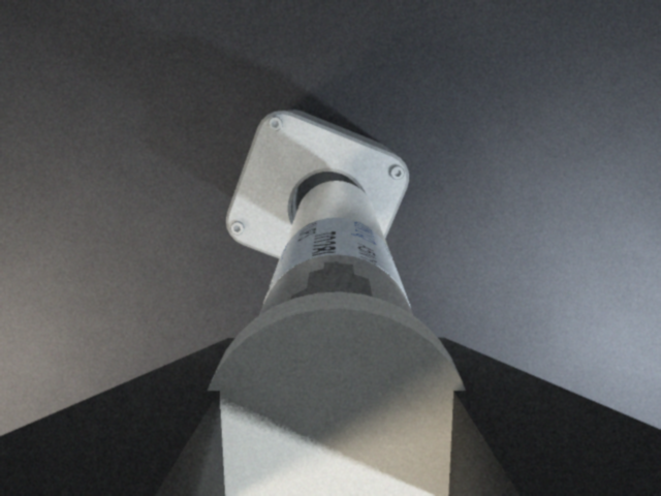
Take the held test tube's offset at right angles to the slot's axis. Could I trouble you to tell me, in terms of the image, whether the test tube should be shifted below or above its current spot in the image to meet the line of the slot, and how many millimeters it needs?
Above, 0.9 mm

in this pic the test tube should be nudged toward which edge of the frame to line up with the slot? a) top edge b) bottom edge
a

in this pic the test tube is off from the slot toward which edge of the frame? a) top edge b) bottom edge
b

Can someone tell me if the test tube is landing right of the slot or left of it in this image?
It's landing right of it.

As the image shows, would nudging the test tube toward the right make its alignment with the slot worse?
Yes
